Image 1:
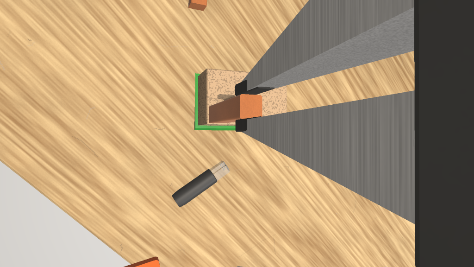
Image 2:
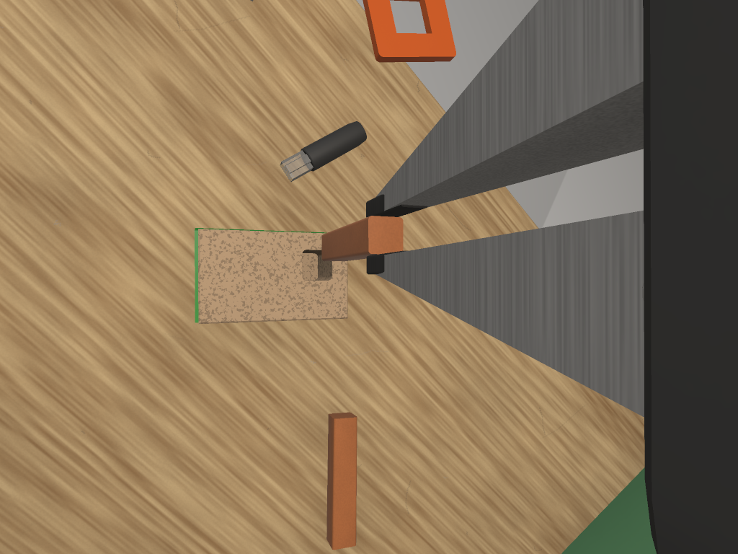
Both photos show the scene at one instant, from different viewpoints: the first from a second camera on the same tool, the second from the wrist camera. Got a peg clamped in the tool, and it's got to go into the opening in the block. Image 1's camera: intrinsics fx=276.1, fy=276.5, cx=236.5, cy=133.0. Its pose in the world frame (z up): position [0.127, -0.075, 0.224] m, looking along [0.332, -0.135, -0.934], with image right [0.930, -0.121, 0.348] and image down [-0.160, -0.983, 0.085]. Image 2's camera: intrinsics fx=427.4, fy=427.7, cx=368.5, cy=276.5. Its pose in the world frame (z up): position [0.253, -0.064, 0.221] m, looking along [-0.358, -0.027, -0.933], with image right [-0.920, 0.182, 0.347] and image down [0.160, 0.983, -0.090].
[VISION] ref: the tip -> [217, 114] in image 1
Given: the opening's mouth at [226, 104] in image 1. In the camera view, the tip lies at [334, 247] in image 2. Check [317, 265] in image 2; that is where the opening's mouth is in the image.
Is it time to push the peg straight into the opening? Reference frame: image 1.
No. Shift the peg 6 mm toward the top of the picture and 11 mm further from the camera. Then slide it straight in.
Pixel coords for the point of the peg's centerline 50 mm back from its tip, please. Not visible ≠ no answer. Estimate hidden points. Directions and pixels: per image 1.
[239, 109]
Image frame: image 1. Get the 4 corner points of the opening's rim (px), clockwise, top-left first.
[217, 94], [235, 94], [235, 113], [217, 113]
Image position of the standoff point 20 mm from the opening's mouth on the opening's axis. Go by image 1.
[235, 101]
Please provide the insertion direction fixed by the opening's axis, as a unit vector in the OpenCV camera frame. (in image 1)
[-0.35, 0.00, 0.94]
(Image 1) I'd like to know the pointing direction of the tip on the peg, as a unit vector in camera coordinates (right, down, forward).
[-0.35, 0.00, 0.94]
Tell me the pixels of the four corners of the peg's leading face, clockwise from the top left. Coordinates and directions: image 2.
[321, 234], [347, 234], [347, 261], [321, 261]
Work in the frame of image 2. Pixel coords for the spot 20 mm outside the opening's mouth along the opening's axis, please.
[327, 264]
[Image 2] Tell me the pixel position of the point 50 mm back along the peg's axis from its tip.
[368, 239]
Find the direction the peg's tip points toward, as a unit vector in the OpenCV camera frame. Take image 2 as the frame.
[-0.35, 0.00, 0.94]
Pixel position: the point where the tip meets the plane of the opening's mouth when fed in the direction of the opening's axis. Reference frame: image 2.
[333, 248]
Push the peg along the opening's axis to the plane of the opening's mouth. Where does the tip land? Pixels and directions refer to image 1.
[216, 114]
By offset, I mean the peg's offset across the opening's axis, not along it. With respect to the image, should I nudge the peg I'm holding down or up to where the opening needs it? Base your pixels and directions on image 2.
down
